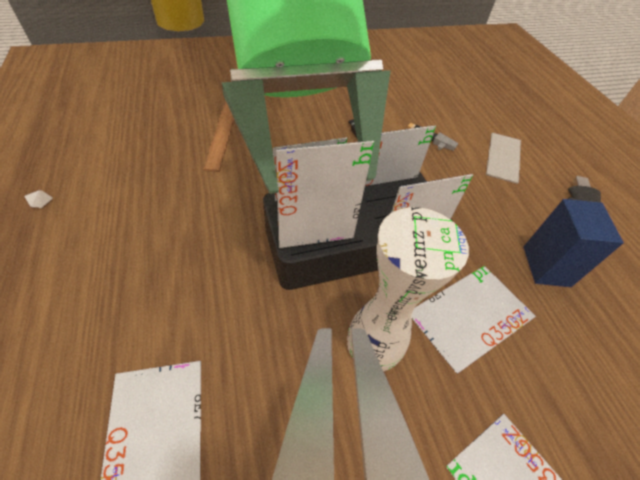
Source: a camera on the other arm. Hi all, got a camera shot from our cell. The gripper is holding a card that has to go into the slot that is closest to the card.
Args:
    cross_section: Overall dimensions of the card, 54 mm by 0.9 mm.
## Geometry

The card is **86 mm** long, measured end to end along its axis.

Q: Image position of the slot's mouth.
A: [327, 247]
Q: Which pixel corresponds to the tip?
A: [316, 242]
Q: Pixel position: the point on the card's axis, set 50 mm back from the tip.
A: [321, 193]
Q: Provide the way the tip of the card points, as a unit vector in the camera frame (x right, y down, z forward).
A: [-0.06, 0.61, 0.79]
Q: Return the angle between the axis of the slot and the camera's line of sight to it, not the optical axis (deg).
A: 37°
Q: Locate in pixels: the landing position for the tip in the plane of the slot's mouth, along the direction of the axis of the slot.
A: [316, 245]
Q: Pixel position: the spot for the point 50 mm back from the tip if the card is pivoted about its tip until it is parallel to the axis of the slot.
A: [321, 193]
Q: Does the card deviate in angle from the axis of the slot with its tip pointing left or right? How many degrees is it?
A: 0°
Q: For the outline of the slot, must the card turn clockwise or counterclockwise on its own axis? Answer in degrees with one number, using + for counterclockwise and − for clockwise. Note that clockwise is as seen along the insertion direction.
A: 4
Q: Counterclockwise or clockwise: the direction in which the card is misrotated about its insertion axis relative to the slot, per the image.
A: clockwise
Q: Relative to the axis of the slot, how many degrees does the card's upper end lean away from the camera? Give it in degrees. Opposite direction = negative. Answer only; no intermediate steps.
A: 0
